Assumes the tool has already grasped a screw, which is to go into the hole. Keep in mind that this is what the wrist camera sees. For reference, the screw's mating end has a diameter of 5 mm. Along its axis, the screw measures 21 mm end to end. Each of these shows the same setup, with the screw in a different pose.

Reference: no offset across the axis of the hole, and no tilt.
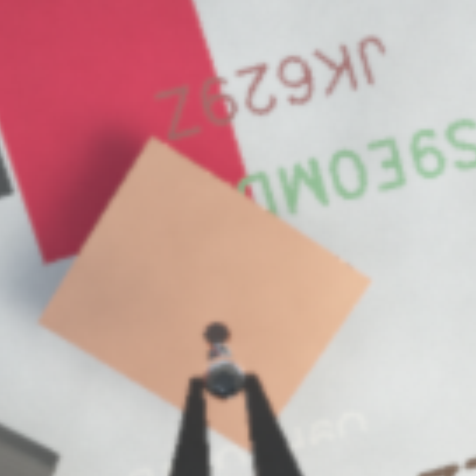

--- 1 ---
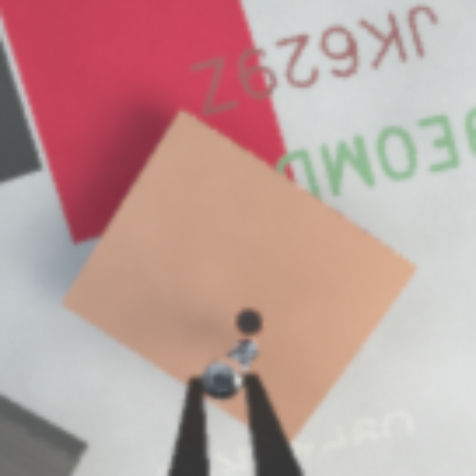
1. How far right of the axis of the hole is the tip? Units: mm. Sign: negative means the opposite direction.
0

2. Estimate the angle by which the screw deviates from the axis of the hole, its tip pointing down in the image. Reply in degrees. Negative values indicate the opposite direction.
-5
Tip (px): (247, 349)
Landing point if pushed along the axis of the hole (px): (248, 342)
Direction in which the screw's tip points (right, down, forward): [0.37, -0.39, 0.84]

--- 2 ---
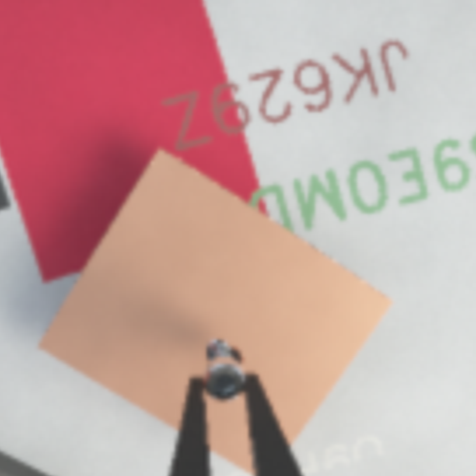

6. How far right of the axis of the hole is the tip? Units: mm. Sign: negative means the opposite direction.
-2

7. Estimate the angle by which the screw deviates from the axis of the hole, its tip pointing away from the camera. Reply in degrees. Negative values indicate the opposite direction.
-2
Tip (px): (217, 350)
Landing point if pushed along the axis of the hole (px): (216, 344)
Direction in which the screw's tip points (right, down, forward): [0.04, -0.39, 0.92]

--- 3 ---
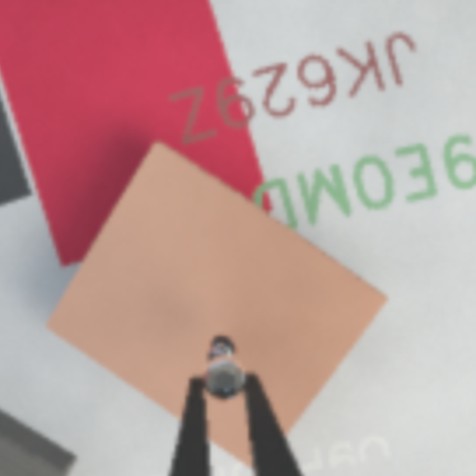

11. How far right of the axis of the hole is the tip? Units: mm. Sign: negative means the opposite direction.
+1

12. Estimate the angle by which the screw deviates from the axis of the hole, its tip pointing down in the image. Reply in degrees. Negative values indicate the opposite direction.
+2
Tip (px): (219, 354)
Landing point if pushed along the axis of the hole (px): (226, 343)
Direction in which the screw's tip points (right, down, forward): [0.06, -0.33, 0.94]

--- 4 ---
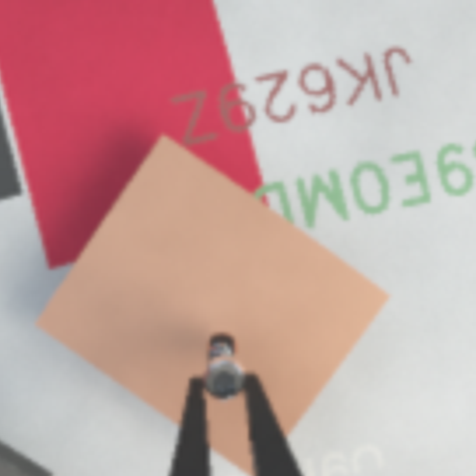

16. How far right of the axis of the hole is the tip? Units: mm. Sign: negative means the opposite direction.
0

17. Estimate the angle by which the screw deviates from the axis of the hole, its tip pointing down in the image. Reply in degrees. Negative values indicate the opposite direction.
-8
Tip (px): (219, 354)
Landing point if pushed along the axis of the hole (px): (220, 352)
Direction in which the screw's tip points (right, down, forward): [0.06, -0.33, 0.94]

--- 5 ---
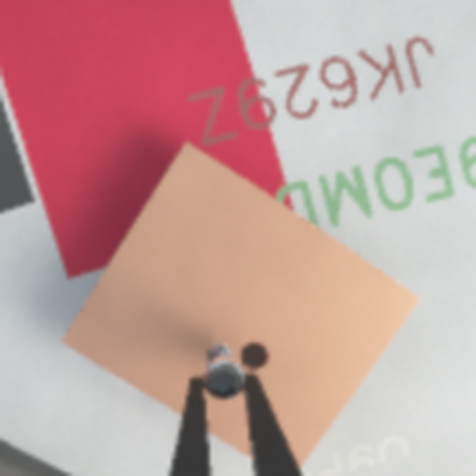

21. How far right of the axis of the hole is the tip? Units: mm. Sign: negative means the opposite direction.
-7

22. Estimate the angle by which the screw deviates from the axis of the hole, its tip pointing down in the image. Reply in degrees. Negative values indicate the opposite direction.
0
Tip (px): (219, 354)
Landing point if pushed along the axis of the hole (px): (219, 351)
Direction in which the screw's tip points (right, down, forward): [0.06, -0.33, 0.94]

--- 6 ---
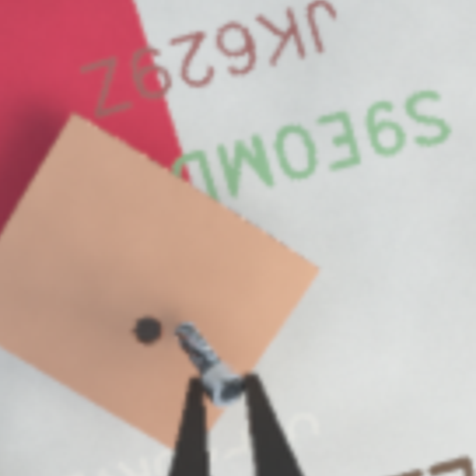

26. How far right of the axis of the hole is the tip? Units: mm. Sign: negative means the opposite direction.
+8

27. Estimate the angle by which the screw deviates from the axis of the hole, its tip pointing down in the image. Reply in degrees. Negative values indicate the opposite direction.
-21
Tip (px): (183, 331)
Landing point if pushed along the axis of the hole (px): (183, 328)
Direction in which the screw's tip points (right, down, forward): [-0.36, -0.64, 0.68]

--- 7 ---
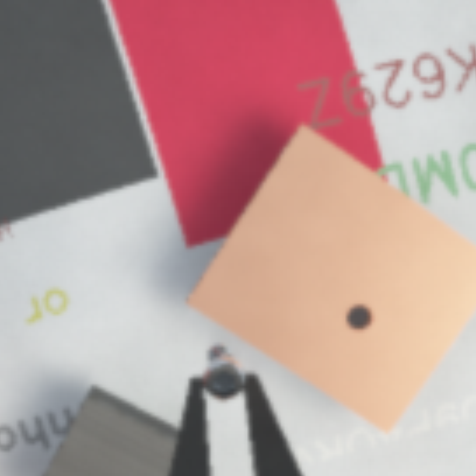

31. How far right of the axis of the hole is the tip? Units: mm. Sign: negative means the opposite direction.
-34

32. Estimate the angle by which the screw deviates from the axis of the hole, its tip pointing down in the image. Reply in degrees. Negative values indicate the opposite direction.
-1
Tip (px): (219, 354)
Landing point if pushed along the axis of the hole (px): (214, 332)
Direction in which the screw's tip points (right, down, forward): [0.06, -0.33, 0.94]
